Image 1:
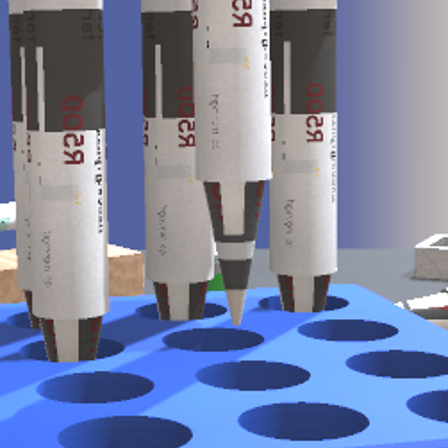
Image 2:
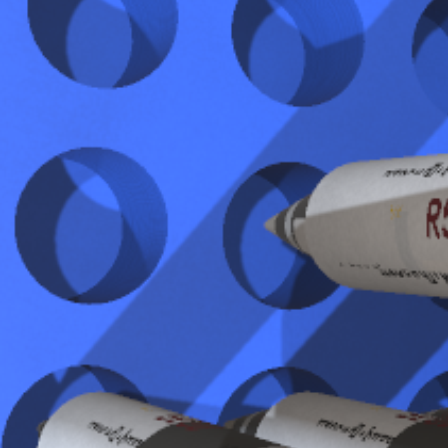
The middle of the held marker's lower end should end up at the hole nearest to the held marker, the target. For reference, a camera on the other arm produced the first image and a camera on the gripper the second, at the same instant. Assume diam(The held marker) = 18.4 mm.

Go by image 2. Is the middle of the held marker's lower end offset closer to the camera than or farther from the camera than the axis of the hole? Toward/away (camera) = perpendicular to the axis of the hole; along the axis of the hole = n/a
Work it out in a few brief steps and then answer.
Image 2: leading end at (269, 225), hole at (291, 235)
Image 1: leading end at (236, 324), hole at (212, 339)
Let g be the gap along the axis, d the offset away from image 2's camera, and s the offset downward in image 2
s ≈ -1.9 mm
In image 2 it looks -3.6 mm out along the axis: 0.39 g + 0.92 d + 0.01 s = -3.6
In image 1 it looks 3.5 mm out along the axis: 0.97 g - 0.08 d + 0.22 s = 3.5
Solving: g = 3.6 mm, d = -5.4 mm
Answer: closer

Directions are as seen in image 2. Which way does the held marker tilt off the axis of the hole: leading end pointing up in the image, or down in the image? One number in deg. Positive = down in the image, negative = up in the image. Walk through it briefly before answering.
Leading end at (269, 225)
50 mm back along its center line: (408, 225)
If it were straight, that would be at (408, 216)
The difference has a component of 9.1 px down in the image
At about 7.44 px/mm, that's 9.1 / 7.44 = 1.2 mm
Its rear end leans asin(1.2 / 50) = 1° that way, so its leading end points up in the image
Answer: -1

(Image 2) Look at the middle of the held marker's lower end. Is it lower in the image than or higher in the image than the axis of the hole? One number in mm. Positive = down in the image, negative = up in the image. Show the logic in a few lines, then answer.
Leading end at (269, 225), hole at (291, 235)
Gap along the axis ≈ 3.6 mm
Pushed straight in, it lands at (261, 225)
Its miss has a component of 11.4 px up in the image
Scale that way ≈ 5.9 px/mm
Offset = 11.4 / 5.9 = 1.9 mm
Answer: -1.9

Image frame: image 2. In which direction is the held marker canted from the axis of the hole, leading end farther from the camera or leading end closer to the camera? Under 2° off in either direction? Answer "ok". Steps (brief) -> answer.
Leading end at (269, 225)
50 mm back along its center line: (408, 225)
If it were straight, that would be at (408, 216)
The difference has a component of 0.5 px closer to the camera
At about 6.54 px/mm, that's 0.5 / 6.54 = 0.1 mm
Its rear end leans asin(0.1 / 50) = 0° that way
Answer: ok
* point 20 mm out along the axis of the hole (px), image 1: (211, 258)
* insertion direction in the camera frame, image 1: [0.02, 0.99, 0.12]
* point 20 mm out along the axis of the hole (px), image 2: (341, 233)
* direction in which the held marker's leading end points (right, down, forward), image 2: [-0.43, 0.06, 0.90]
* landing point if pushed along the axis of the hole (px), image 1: (236, 339)
